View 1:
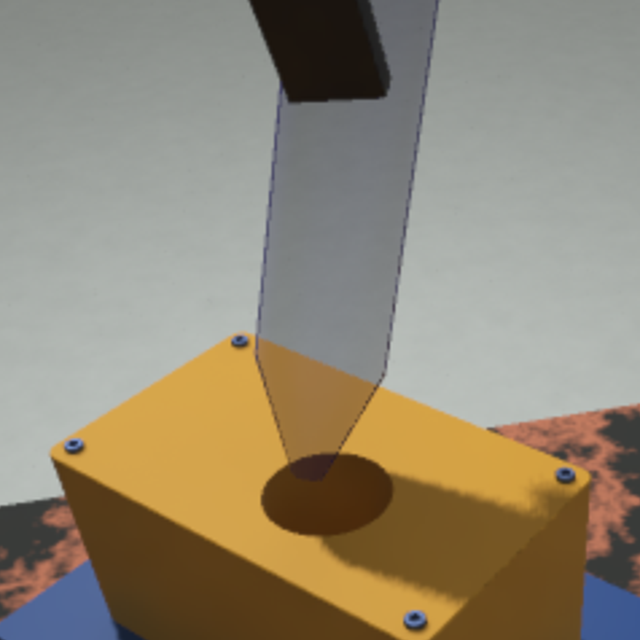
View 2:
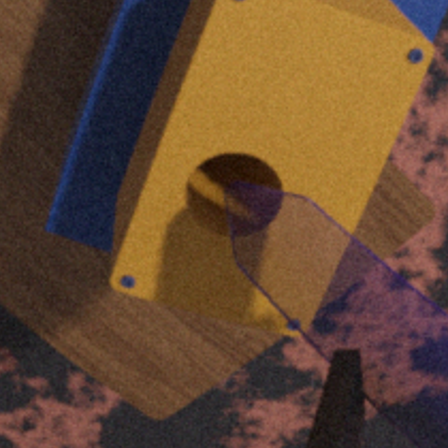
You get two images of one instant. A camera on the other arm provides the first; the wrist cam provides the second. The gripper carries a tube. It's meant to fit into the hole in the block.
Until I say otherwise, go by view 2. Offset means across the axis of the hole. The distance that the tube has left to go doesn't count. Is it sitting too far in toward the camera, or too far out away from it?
Too far in toward the camera

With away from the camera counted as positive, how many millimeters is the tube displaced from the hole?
-4 mm

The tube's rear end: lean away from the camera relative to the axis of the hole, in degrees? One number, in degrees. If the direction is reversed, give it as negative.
+9

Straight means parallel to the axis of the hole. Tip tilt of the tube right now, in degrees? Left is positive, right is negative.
+23°

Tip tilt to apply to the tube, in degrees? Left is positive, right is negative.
-23°
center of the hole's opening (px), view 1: [327, 492]
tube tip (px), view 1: [307, 475]
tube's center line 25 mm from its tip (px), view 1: [320, 366]
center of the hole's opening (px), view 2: [234, 195]
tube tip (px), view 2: [233, 191]
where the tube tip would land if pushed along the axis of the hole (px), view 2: [232, 184]
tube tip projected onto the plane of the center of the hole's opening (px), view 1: [310, 491]

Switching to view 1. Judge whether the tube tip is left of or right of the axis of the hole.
left
